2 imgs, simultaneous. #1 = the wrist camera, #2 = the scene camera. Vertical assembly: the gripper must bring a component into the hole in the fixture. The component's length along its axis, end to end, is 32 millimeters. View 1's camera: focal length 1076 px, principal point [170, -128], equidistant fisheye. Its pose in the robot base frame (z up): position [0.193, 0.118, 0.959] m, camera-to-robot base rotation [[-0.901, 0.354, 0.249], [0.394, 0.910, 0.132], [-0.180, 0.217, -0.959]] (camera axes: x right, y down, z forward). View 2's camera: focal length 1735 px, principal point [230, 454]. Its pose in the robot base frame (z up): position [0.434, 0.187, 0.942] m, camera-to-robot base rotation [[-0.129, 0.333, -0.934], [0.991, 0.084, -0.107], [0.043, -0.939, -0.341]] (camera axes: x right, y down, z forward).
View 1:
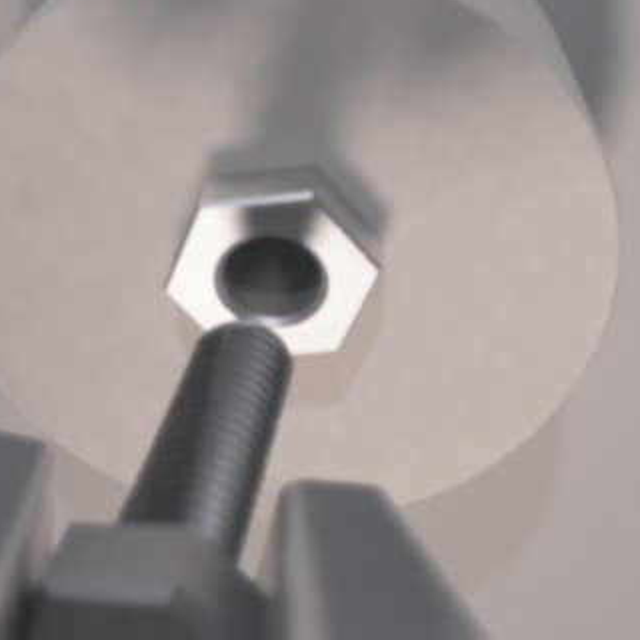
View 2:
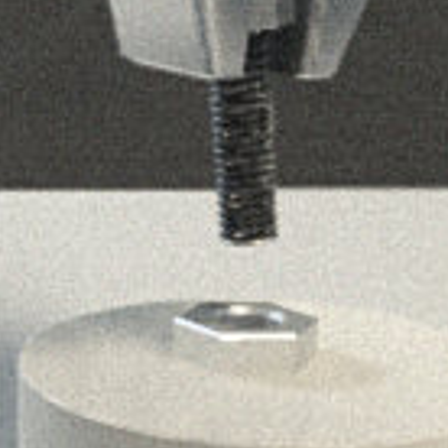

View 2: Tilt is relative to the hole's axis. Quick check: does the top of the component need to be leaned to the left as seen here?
No.

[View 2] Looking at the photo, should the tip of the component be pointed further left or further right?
It should be pointed further left.

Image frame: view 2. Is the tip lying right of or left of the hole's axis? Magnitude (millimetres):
0.2 mm left

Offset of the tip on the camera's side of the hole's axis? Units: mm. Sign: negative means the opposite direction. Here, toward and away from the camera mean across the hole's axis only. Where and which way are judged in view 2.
1.0

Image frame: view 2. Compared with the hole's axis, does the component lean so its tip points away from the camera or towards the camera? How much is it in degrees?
1.3° away

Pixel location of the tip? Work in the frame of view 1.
[244, 359]

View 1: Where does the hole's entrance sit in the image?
[270, 282]

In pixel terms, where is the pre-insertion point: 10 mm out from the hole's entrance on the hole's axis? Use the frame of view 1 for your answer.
[257, 353]

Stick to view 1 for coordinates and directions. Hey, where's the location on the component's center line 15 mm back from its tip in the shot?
[200, 480]

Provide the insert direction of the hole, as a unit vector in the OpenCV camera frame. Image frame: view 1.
[0.18, -0.22, 0.96]

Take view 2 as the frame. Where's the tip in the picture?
[248, 239]

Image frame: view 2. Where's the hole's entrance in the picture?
[246, 317]

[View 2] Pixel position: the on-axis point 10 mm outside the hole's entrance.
[250, 241]

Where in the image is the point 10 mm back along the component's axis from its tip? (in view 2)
[244, 160]

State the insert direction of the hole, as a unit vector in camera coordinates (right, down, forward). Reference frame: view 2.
[-0.04, 0.94, 0.34]

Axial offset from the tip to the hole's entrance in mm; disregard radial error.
10.5 mm

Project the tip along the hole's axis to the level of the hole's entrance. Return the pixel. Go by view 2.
[245, 319]

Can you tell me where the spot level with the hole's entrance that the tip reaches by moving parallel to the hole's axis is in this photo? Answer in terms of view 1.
[259, 284]
